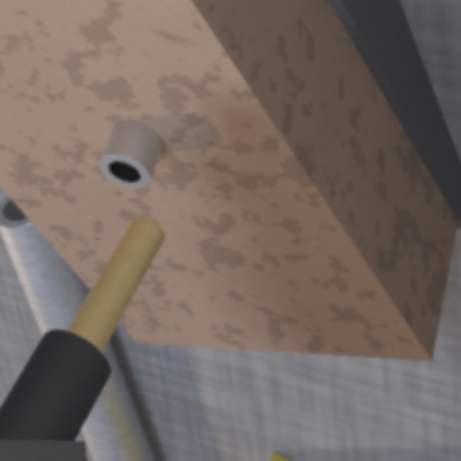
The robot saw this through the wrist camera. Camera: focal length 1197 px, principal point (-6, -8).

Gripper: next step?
Swing the gripped part's tail end 8 degrees to the right and 7 degrees away from the viewer, pivoting on its tip. Move the gripped part 5.0 mm to the left and 17.1 mm away from the viewer. Then guide it straight in.
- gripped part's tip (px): (149, 226)
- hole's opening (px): (124, 171)
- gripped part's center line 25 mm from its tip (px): (43, 413)
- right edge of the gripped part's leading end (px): (161, 233)
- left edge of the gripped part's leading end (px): (138, 220)
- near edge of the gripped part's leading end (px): (153, 219)
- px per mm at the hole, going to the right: 7.9
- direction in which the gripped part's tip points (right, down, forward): [0.49, -0.58, 0.65]
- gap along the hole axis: 15.7 mm
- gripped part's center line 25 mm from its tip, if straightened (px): (70, 441)
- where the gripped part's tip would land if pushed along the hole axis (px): (191, 115)
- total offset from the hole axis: 17.8 mm
